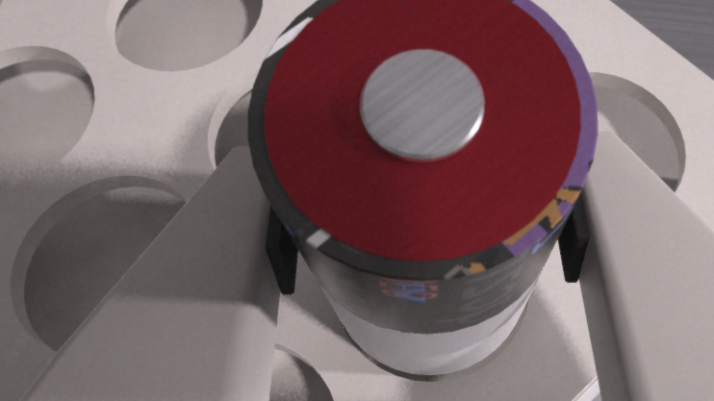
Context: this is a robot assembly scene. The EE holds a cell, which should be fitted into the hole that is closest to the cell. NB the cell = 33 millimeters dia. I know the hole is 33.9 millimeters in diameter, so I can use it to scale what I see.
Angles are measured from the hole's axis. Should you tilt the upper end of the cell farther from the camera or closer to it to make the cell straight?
farther

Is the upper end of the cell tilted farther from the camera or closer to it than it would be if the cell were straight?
closer
